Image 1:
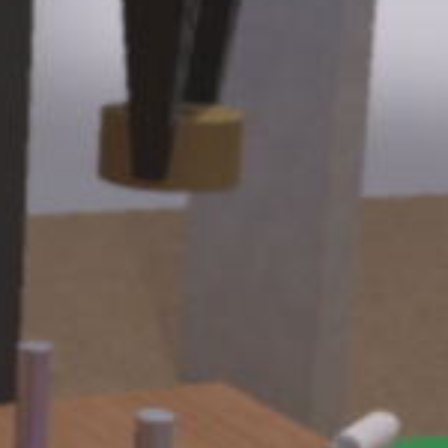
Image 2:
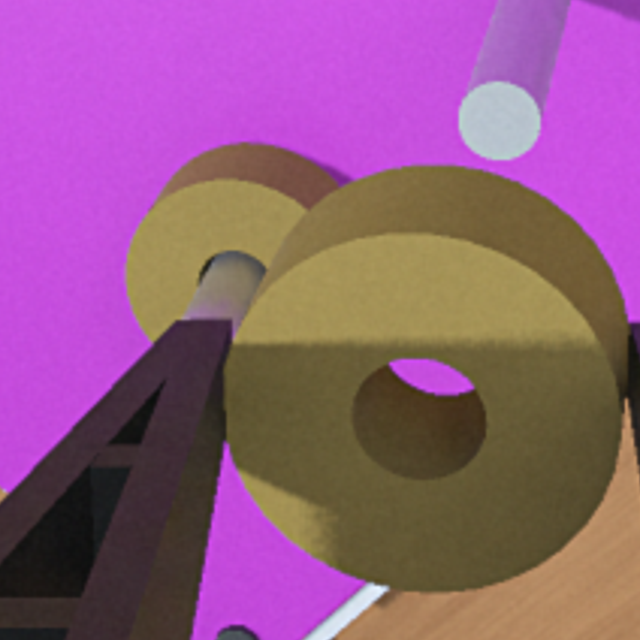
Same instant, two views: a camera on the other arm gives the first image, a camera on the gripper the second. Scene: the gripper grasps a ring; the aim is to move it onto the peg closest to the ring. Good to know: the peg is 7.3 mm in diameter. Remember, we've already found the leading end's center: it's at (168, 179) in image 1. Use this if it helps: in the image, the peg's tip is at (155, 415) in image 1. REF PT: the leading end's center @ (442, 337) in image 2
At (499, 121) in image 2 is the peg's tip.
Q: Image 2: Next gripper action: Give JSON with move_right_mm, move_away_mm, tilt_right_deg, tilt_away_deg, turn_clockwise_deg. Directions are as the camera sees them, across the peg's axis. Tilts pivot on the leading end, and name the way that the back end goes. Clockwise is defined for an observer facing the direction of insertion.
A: {"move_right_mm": -0.5, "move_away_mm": 0.1, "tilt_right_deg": 0, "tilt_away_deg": 0, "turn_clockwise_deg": 0}
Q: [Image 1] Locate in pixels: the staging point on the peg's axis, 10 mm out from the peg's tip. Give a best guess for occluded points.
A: (158, 363)
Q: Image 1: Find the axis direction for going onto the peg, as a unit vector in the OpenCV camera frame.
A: [-0.05, 0.98, 0.20]
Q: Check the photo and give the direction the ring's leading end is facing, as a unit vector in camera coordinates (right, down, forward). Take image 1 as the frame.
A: [-0.05, 0.98, 0.20]
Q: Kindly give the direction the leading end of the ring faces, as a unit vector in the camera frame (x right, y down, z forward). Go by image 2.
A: [0.14, -0.42, 0.90]
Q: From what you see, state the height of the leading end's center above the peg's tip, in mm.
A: 44.7 mm
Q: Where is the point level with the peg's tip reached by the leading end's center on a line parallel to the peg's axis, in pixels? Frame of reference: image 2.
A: (504, 121)
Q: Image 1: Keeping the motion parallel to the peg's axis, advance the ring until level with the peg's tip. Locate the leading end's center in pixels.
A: (154, 416)
